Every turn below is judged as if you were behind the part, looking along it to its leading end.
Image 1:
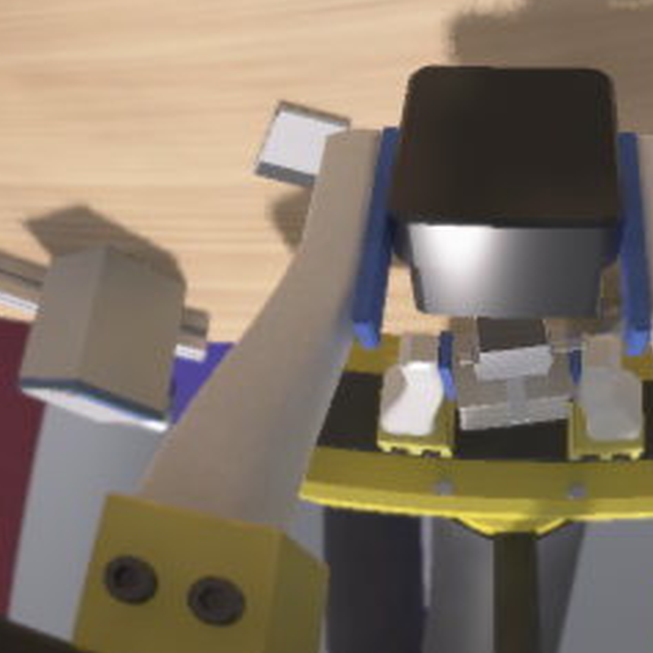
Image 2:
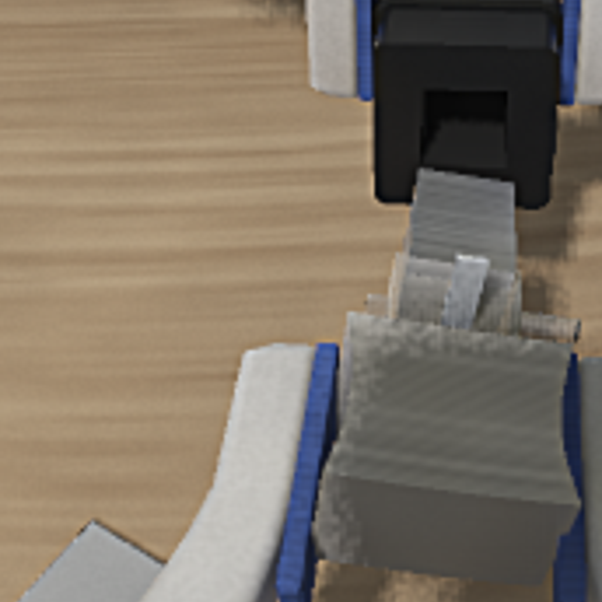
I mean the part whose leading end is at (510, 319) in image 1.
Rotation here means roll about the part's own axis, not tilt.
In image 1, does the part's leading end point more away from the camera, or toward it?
toward
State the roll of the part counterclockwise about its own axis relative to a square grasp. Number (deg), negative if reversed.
-9
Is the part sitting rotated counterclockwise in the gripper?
no
